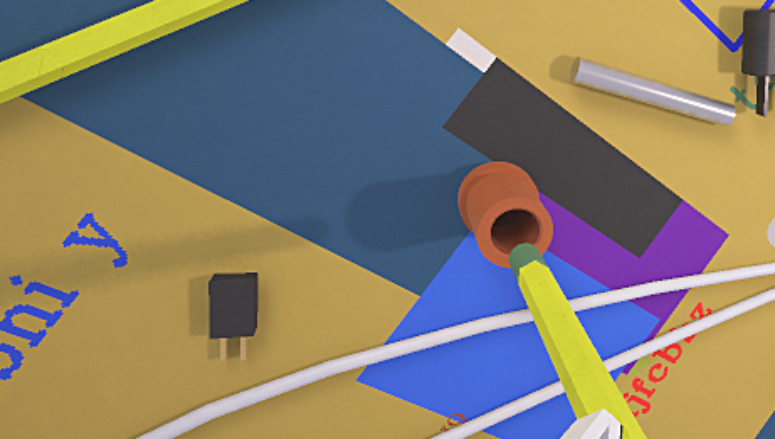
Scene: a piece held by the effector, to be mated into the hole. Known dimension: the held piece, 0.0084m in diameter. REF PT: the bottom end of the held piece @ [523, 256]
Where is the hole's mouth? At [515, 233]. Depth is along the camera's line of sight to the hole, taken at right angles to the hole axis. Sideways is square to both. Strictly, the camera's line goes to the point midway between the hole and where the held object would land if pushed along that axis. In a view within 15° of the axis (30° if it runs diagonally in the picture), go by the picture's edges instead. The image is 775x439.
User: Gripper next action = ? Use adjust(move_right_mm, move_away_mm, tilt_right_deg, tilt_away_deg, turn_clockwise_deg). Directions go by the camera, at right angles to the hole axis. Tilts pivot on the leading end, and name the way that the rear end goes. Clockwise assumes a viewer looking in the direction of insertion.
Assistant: adjust(1.1, 0.2, 0, 0, 0)
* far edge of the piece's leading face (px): [528, 265]
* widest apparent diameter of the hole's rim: 50 px
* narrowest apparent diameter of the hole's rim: 44 px
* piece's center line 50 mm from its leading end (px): [569, 346]
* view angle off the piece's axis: 24 degrees
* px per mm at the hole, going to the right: 3.4
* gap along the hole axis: 0.0182 m
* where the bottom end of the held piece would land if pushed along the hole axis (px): [512, 234]
